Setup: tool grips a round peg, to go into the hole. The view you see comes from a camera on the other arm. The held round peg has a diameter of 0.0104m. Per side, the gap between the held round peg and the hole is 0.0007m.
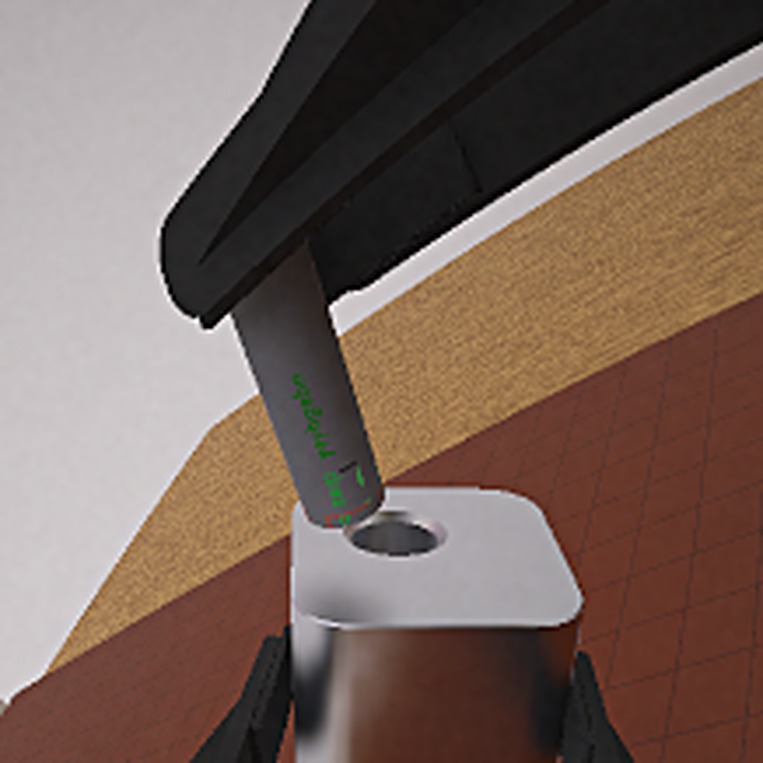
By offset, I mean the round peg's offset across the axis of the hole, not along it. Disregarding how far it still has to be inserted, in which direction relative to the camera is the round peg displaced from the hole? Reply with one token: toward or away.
toward
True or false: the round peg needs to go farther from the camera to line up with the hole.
True
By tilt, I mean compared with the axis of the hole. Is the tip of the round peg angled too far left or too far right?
Too far right
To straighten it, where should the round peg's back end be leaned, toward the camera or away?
It should be leaned away from the camera.
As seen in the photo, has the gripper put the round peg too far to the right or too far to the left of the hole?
It has put it too far to the left.
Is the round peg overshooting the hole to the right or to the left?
left
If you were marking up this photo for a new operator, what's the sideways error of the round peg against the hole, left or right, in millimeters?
Left, 7 mm
